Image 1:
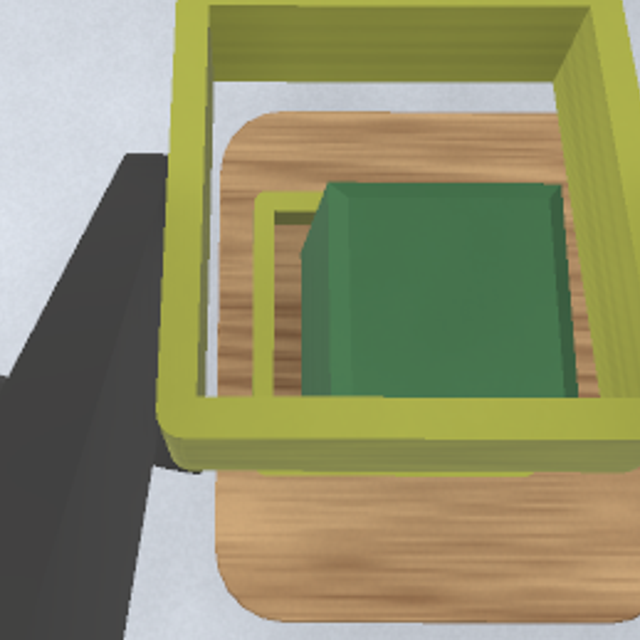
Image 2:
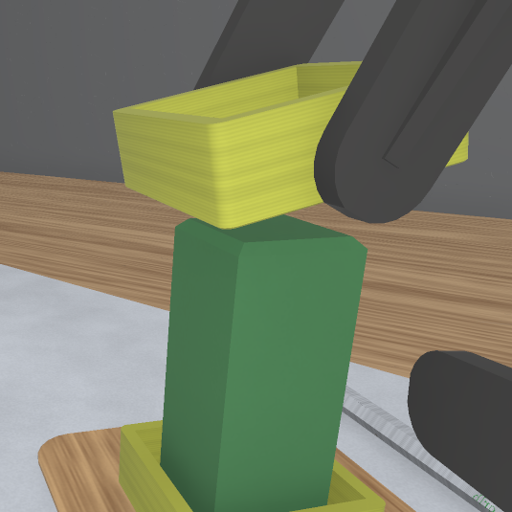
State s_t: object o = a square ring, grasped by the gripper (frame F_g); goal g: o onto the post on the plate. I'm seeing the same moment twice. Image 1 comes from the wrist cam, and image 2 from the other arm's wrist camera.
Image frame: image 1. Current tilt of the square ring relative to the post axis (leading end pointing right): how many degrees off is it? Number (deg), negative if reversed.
0
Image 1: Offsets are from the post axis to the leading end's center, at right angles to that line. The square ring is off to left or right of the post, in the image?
Left
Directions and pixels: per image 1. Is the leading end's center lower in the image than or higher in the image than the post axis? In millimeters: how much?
4 mm higher
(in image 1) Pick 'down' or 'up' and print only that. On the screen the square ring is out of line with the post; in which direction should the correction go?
down
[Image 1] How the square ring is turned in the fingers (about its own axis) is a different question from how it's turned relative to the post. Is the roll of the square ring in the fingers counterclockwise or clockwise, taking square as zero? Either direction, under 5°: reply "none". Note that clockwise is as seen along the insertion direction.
none
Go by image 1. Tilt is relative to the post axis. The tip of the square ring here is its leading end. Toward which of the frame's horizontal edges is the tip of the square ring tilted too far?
Toward the bottom edge
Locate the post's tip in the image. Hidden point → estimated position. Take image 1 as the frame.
x=453, y=301
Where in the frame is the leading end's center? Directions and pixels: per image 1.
x=393, y=244
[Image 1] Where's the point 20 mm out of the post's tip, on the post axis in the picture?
x=495, y=282
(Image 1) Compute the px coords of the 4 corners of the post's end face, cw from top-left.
x=348, y=197, x=549, y=198, x=565, y=411, x=352, y=410
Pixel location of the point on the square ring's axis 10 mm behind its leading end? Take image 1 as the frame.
x=405, y=204
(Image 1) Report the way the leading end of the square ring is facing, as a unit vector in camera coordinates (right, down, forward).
[0.00, 0.50, 0.86]
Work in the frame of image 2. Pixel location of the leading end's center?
x=273, y=174
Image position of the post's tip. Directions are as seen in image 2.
x=265, y=226
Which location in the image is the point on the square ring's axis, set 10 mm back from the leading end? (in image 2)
x=268, y=116
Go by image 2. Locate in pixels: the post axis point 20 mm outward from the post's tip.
x=277, y=118
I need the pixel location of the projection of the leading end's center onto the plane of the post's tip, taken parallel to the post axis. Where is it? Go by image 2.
x=266, y=236
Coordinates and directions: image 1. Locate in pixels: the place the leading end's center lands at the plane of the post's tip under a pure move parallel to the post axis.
x=380, y=257
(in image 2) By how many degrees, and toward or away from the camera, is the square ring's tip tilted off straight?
7 degrees, away from the camera.
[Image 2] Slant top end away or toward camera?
away
